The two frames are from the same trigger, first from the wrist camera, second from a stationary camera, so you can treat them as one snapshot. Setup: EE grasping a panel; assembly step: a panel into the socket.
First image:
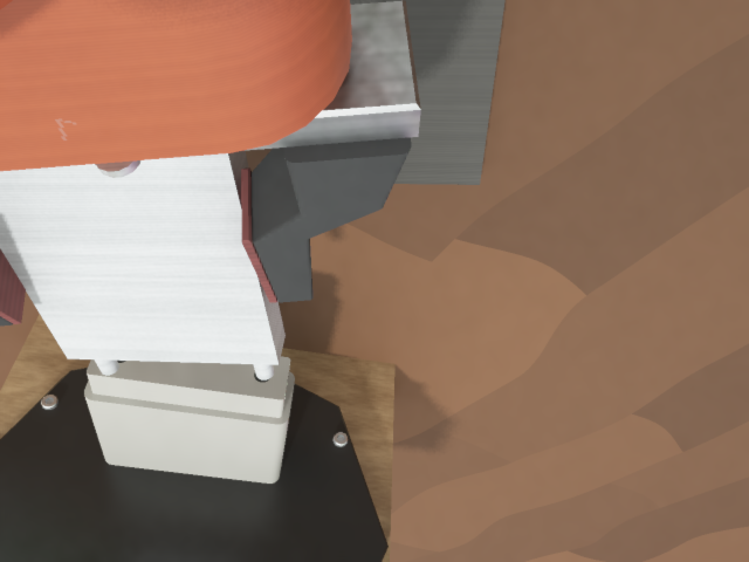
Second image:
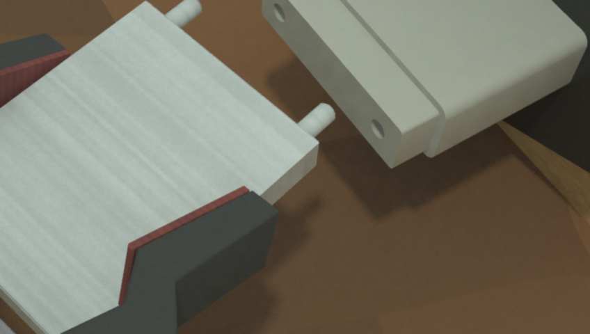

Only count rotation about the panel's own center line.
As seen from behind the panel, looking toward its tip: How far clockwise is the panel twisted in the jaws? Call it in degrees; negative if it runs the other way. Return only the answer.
8

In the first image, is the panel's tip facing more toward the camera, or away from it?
away

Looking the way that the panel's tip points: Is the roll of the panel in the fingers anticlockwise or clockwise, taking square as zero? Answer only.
clockwise

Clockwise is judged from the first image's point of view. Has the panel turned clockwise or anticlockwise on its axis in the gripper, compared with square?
clockwise

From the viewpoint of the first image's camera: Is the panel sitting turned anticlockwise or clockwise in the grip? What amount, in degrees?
clockwise, 8°
